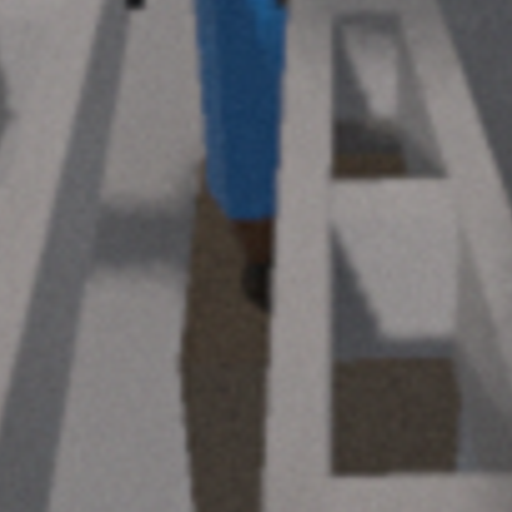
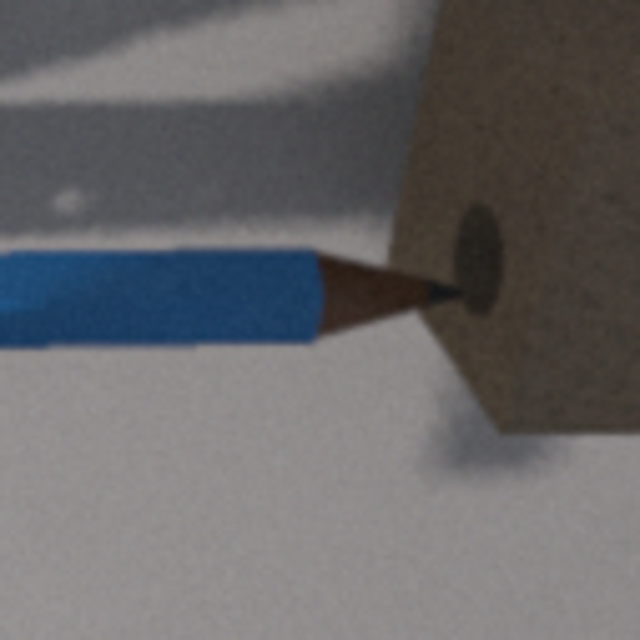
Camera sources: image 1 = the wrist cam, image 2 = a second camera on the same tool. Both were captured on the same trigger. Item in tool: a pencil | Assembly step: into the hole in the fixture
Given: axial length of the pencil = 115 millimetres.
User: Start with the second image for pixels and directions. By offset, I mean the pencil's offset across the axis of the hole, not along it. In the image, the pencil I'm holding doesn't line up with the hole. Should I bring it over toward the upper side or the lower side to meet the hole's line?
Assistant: upper

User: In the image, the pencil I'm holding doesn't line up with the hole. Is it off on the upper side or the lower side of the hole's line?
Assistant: lower

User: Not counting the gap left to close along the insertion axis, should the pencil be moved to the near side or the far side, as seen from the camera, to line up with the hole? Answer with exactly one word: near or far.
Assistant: near

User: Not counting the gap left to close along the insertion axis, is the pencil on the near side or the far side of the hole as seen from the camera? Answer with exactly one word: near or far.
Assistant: far

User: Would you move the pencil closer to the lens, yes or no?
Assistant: Yes
